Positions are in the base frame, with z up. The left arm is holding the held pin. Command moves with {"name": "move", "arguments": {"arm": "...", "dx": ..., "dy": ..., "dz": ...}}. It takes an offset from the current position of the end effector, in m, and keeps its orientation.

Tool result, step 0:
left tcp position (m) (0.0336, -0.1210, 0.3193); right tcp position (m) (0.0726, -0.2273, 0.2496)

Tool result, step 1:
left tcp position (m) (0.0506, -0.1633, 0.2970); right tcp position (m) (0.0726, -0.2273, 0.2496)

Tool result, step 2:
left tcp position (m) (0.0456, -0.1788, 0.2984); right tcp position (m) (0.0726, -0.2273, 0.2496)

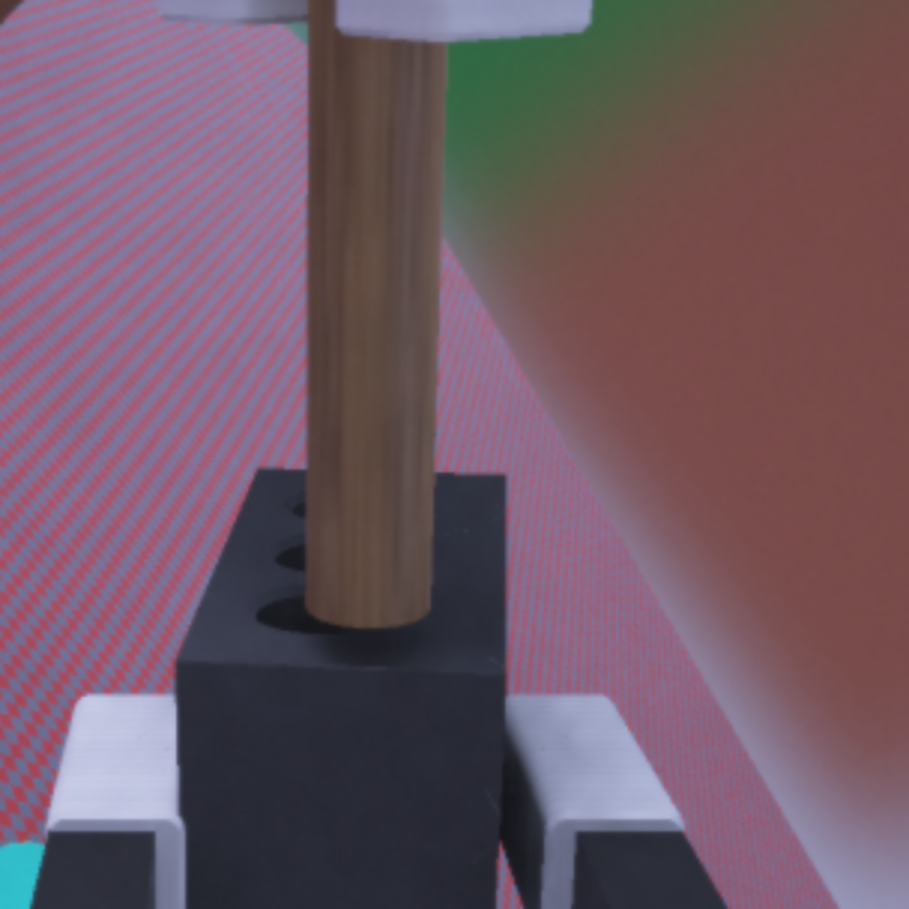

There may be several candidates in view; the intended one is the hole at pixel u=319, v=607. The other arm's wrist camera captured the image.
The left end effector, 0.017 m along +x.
{"name": "move", "arguments": {"arm": "left", "dx": 0.0170, "dy": 0.0000, "dz": 0.0000}}
